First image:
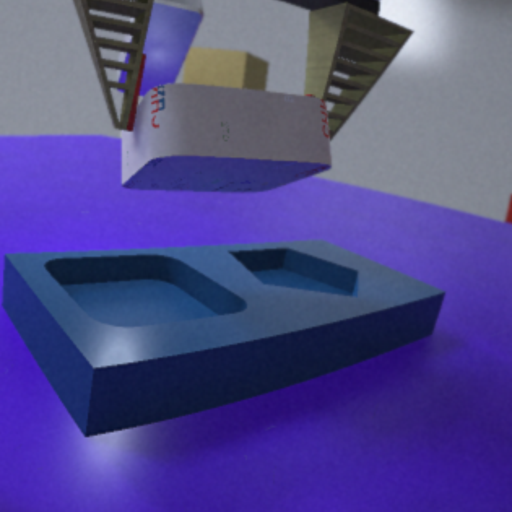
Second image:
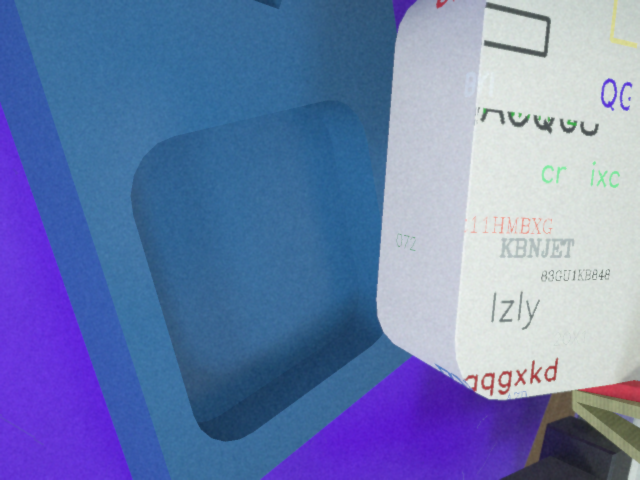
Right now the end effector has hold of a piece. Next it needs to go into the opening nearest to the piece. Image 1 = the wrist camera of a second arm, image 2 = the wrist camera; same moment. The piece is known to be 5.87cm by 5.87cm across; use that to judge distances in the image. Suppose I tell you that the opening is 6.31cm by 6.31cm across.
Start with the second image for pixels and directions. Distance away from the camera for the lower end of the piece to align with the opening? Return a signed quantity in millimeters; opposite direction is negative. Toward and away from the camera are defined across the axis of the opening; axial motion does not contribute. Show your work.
The second image: leading end at [526, 184], opening at [291, 259]
The first image: leading end at [220, 178], opening at [142, 283]
Let g be the gap along the axis, d the offset away from the second image's camera, and s the offset downward in the second image
s ≈ -17.7 mm
In the second image it looks 39.9 mm out along the axis: 0.66 g + 0.74 d + 0.09 s = 39.9
In the first image it looks 37.9 mm out along the axis: 0.93 g - 0.35 d - 0.07 s = 37.9
Solving: g = 45.3 mm, d = 15.7 mm
Final answer: -15.7
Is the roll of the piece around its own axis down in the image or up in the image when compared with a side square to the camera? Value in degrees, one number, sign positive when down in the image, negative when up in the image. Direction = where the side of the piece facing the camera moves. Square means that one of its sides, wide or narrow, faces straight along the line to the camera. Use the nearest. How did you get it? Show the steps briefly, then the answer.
Across its leading end, its midline runs from [510, 343] to [544, 15]
Square to the camera, that would run from [512, 343] to [542, 14]
So it's rolled about 1° up in the image
Final answer: -1
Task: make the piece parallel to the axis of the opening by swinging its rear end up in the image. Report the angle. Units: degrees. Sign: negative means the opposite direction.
4
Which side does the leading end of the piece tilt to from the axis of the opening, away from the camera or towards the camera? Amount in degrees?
21° away
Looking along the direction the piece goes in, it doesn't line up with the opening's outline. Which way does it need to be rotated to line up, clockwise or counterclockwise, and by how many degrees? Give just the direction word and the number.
counterclockwise 18
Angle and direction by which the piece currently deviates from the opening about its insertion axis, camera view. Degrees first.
18° clockwise
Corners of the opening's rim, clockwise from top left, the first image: [36, 259], [168, 253], [260, 309], [102, 331]
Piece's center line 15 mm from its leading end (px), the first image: [218, 134]
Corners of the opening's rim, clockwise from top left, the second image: [113, 150], [358, 92], [398, 326], [208, 464]
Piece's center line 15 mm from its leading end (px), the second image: [599, 188]
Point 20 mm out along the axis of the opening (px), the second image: [359, 269]
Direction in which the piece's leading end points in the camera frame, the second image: [-0.40, -0.12, 0.91]
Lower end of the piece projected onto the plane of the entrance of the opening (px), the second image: [344, 185]
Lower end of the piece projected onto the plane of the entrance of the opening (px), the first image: [198, 303]
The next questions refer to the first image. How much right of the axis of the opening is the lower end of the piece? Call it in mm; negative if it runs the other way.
21.3
